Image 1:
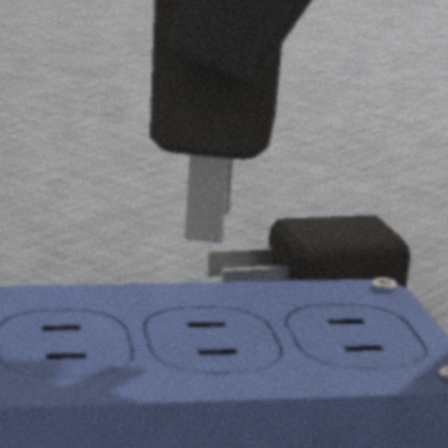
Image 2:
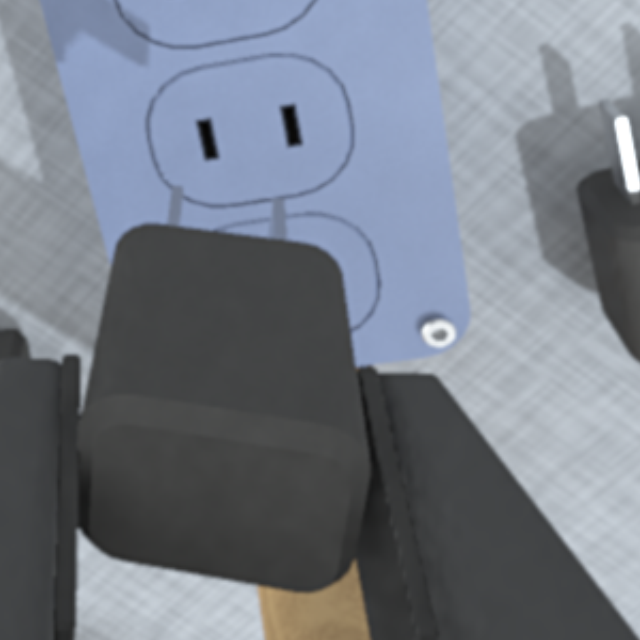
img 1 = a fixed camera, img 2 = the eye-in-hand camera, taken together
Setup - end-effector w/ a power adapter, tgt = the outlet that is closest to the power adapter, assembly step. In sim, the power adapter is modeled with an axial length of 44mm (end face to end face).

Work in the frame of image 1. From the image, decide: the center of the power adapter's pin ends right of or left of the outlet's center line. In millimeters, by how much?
Left, 1.8 mm

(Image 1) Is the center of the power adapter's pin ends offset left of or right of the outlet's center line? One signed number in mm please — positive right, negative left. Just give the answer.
-1.8

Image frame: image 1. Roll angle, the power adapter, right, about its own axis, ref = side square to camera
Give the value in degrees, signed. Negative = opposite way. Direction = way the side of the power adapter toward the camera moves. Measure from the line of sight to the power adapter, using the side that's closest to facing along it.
-5

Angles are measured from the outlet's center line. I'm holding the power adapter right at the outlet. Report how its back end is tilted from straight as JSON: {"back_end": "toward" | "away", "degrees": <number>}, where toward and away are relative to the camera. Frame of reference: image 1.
{"back_end": "toward", "degrees": 5}

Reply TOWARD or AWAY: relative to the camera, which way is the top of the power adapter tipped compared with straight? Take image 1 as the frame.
TOWARD

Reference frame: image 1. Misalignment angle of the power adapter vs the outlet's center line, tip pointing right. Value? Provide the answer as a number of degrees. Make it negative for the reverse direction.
-1

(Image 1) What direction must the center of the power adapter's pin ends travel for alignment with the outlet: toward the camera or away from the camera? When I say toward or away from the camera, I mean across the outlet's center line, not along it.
Away

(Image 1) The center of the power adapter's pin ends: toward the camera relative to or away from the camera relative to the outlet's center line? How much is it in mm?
Toward, 4.9 mm

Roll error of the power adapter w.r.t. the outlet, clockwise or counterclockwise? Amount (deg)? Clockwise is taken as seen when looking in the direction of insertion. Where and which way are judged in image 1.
Clockwise, 16°

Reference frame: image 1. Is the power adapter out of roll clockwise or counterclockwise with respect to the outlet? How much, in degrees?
Clockwise, 16°

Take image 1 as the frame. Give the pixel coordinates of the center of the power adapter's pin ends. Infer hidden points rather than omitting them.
[207, 225]

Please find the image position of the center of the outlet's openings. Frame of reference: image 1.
[211, 338]

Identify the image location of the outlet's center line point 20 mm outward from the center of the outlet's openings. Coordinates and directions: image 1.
[217, 235]

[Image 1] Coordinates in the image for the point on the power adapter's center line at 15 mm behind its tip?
[213, 141]

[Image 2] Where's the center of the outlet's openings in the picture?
[249, 132]

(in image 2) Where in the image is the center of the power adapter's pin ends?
[225, 211]

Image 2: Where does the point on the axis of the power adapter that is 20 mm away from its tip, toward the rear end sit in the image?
[222, 317]

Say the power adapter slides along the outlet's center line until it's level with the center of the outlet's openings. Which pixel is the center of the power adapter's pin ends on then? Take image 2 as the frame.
[216, 122]

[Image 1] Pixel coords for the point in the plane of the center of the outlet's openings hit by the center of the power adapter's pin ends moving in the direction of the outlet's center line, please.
[201, 348]
